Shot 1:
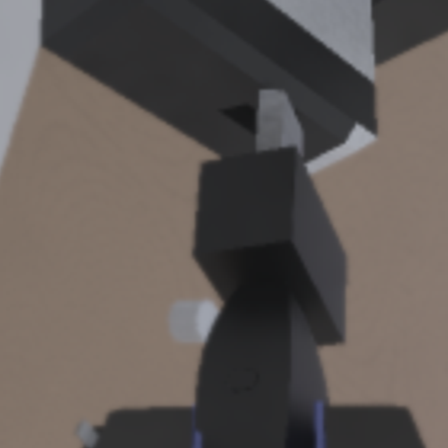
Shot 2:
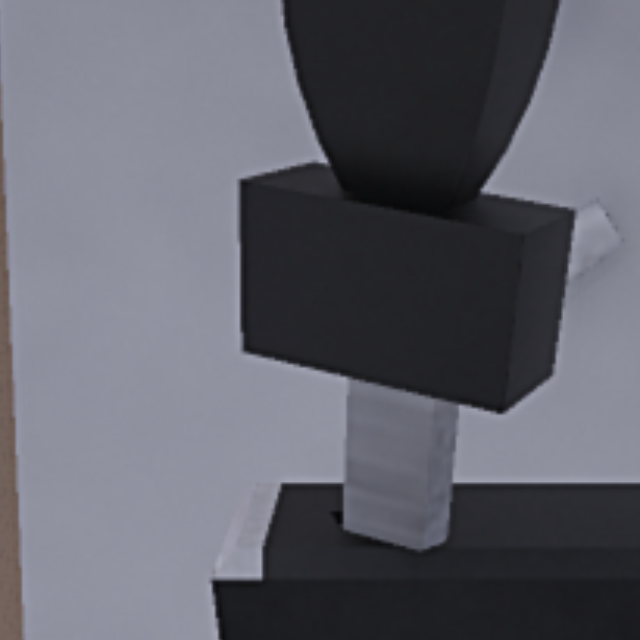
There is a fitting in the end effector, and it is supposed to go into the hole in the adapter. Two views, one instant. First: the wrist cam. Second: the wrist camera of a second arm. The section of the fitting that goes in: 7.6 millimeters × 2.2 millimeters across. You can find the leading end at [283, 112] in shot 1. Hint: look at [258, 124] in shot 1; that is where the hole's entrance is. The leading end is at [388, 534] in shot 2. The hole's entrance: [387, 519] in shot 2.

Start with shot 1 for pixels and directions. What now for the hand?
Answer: Tilt the fitting's back end 3° to the right and 4° further from the camera, pivoting on its leading end. Roll it 24° anticlockwise, as seen from its back end. Shift the fitting 2.4 mm to the left and 2.4 mm further from the camera. Then push it straight in.
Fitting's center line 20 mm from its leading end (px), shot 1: [273, 292]
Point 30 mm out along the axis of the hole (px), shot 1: [261, 408]
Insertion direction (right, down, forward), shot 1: [0.00, -0.95, 0.33]
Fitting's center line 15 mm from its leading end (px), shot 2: [403, 303]
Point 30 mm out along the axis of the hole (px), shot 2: [370, 10]
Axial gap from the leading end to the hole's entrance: 0.5 mm
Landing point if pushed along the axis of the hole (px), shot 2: [389, 541]
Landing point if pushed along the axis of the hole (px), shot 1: [283, 108]
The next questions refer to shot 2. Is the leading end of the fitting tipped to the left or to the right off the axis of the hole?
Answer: Left
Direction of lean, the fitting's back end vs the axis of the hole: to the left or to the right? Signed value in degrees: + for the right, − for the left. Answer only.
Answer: +5
